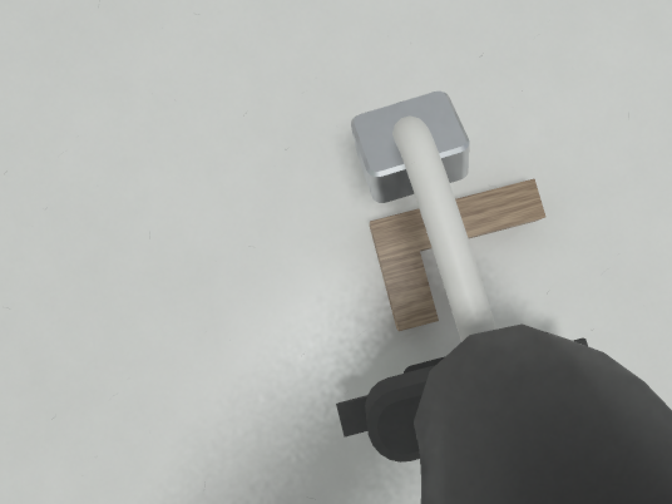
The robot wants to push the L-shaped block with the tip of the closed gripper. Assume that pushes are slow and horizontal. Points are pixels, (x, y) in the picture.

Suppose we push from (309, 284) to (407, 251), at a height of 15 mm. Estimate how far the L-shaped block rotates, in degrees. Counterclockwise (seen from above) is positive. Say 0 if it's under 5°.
0
